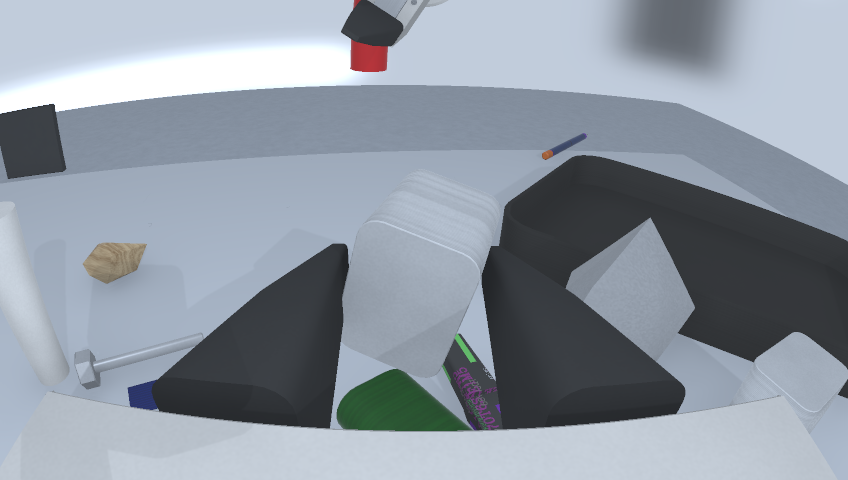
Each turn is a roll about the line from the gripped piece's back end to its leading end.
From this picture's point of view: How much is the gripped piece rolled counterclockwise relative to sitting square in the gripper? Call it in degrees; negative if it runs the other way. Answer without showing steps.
-14

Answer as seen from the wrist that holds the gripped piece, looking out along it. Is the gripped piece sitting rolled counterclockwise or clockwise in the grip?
Clockwise
